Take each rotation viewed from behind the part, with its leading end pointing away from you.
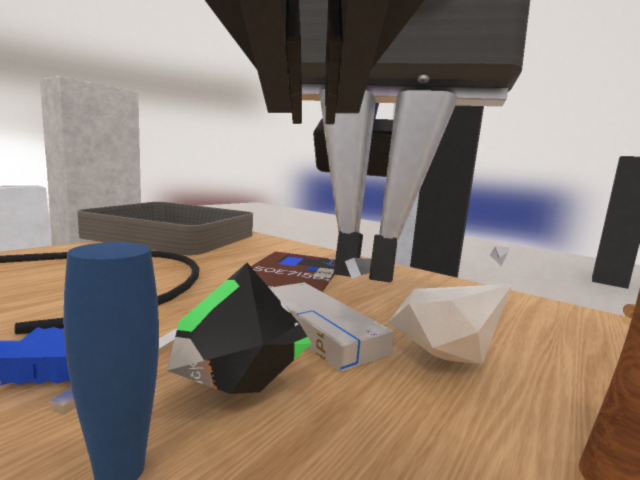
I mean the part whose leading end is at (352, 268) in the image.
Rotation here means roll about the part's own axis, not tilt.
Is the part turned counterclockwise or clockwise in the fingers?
Clockwise
